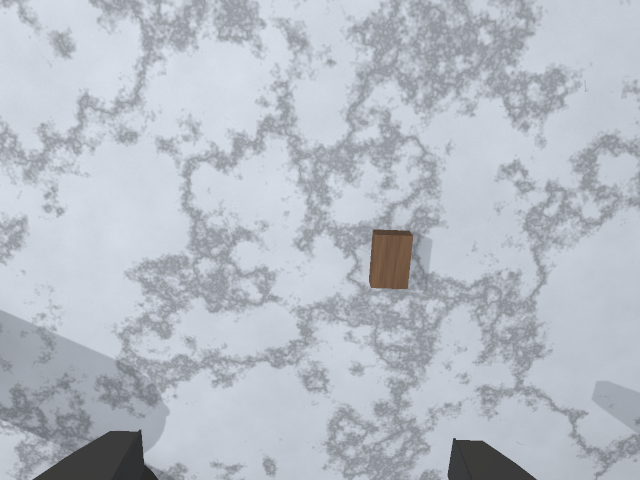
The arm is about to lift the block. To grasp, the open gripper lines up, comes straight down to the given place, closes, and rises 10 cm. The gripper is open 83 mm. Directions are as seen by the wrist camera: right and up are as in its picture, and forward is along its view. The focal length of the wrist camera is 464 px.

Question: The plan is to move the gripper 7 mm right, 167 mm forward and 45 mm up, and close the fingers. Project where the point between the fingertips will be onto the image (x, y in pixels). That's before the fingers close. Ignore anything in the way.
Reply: (320, 259)

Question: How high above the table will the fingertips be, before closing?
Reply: 4 mm

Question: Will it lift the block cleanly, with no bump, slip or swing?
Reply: No.
